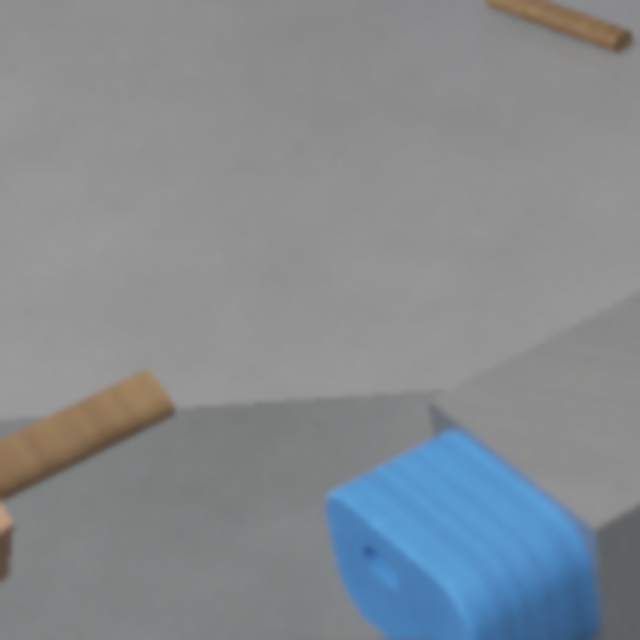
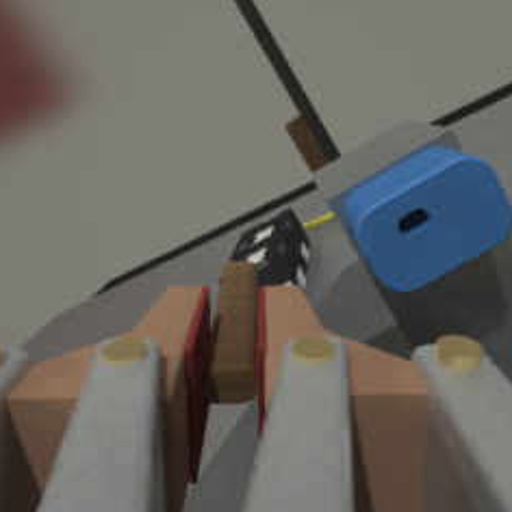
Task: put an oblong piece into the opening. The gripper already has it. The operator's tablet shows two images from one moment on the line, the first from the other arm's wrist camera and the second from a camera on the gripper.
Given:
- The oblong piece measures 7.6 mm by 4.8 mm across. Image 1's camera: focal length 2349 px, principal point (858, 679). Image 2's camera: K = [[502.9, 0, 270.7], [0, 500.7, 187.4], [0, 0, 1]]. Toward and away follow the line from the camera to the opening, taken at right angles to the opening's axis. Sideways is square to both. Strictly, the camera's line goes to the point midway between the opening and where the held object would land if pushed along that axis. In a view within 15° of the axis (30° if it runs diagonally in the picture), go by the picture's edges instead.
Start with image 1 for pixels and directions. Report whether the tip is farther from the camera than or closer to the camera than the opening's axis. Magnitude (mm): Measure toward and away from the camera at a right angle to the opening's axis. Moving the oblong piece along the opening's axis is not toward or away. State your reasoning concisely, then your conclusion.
Image 1: tip at (159, 392), opening at (381, 568)
Image 2: tip at (240, 271), opening at (414, 222)
Let g be the gap along the axis, d the offset away from image 1's camera, and s the offset downward in image 1
s ≈ -34.7 mm
In image 1 it looks 14.3 mm out along the axis: 0.94 g + 0.35 d + 0.02 s = 14.3
In image 2 it looks 32.1 mm across the axis (down is positive): 0.92 d - 0.39 s = 32.1
Solving: g = 8.4 mm, d = 20.2 mm
So: 20.2 mm farther
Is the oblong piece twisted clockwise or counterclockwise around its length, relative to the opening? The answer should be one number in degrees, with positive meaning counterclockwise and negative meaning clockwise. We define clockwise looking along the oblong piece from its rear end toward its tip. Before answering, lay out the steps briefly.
Across its tip, its midline runs from (144, 371) to (175, 413)
Matched to the opening, that would run from (145, 380) to (174, 404)
So it's rolled about 31° clockwise
So: -31
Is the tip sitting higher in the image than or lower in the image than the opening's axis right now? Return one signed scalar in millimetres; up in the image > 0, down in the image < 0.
34.7
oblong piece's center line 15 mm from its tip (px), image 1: (63, 440)
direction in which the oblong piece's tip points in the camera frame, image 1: [0.72, -0.49, 0.49]
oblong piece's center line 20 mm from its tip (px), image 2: (236, 311)
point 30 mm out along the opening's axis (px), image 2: (466, 268)
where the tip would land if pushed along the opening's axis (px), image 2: (241, 258)
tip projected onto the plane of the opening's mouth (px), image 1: (212, 367)
